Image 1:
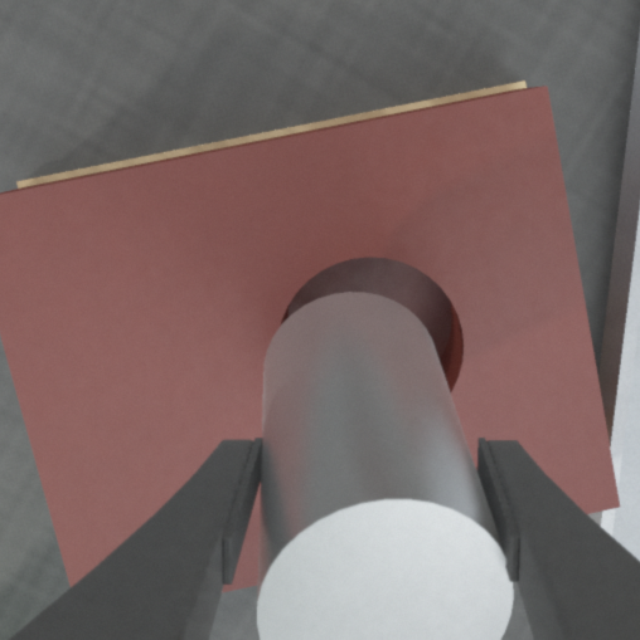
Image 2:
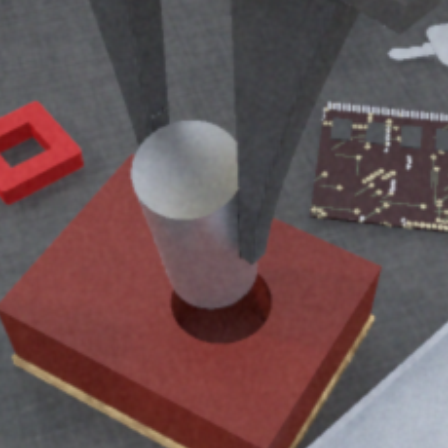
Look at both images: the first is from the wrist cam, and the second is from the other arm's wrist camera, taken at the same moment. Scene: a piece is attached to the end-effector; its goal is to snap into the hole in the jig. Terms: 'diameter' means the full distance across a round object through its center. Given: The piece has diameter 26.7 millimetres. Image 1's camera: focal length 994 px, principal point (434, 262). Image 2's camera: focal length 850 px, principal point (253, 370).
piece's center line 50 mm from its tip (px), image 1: (383, 584)
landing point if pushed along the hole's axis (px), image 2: (214, 295)
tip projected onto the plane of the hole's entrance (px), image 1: (352, 348)
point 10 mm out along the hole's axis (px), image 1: (371, 364)
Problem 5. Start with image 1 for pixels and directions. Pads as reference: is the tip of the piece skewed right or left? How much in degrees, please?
left, 5 degrees
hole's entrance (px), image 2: (221, 301)
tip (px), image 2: (212, 266)
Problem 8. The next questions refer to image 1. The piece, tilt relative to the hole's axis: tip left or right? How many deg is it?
left, 5 degrees
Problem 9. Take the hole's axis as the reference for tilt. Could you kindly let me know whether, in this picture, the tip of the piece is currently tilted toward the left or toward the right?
The tip is tilted toward the left.
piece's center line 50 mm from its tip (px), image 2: (189, 177)
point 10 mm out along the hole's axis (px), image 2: (220, 281)
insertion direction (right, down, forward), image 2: [-0.01, 0.50, 0.86]
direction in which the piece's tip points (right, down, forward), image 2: [0.07, 0.31, 0.95]
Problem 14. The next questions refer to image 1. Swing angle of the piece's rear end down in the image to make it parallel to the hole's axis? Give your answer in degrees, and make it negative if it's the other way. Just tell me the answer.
-12
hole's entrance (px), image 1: (371, 348)
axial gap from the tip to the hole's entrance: 14.7 mm
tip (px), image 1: (351, 372)
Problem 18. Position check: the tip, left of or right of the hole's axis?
left
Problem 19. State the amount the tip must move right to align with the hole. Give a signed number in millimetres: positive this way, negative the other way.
+3.1
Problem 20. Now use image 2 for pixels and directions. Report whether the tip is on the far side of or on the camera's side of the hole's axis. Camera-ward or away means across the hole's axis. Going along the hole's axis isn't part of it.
far side
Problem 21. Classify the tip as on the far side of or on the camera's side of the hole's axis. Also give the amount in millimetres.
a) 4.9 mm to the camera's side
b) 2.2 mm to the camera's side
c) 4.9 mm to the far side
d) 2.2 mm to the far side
d
